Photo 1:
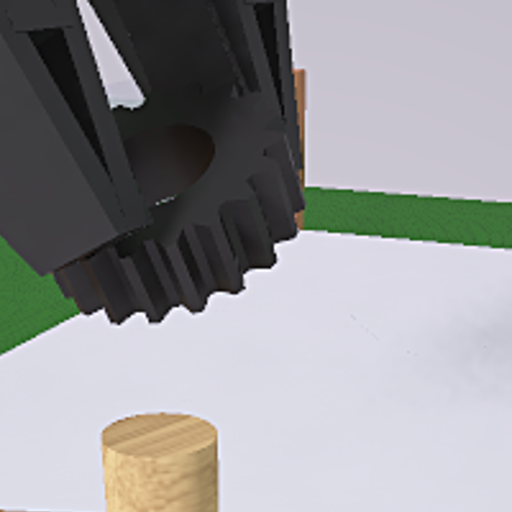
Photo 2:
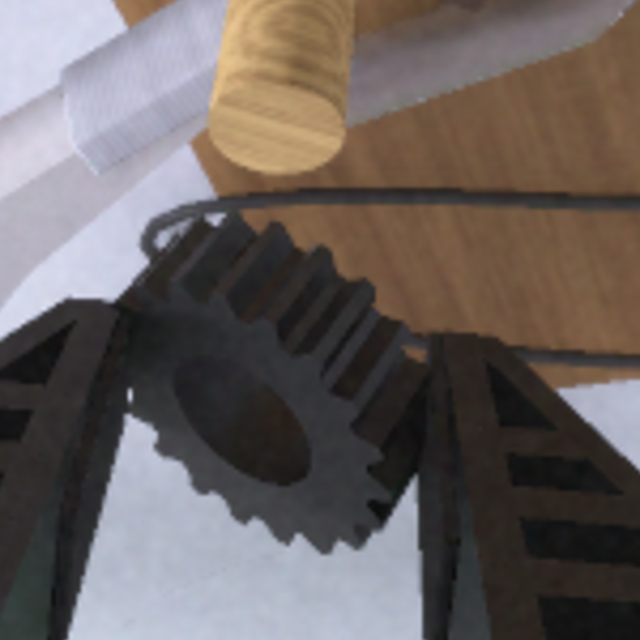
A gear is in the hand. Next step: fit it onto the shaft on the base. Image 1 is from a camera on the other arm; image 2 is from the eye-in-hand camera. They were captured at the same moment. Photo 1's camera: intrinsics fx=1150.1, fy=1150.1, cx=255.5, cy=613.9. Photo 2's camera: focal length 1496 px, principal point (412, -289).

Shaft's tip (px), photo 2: (276, 129)
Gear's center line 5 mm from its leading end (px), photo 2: (264, 388)
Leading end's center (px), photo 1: (178, 233)
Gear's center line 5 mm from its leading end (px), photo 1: (162, 194)
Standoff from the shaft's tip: 22.3 mm
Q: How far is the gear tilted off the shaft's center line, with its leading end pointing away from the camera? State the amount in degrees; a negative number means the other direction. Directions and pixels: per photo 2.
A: 3.4
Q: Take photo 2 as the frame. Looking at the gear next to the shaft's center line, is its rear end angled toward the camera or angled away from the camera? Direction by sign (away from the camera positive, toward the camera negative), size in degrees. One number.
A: -3.4
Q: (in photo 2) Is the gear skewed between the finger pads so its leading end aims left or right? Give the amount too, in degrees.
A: 27.9° right
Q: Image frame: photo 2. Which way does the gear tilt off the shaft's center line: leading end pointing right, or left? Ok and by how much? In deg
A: 27.9° right
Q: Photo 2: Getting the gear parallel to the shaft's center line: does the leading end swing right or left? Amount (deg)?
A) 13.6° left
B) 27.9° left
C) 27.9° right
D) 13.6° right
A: B
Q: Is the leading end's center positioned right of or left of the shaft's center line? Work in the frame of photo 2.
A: Right
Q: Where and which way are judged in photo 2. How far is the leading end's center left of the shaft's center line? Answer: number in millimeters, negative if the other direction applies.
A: -4.1
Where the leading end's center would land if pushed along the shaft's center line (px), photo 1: (185, 424)
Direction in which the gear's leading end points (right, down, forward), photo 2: [0.48, -0.41, 0.77]
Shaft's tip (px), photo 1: (159, 434)
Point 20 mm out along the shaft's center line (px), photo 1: (150, 261)
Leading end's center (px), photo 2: (296, 345)
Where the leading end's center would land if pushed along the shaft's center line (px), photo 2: (316, 140)
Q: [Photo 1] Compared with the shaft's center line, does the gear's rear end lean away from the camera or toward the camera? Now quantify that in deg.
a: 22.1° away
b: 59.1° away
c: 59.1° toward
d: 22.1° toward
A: d
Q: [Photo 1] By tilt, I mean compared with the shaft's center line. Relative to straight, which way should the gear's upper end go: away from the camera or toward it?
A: Its upper end should go away from the camera.
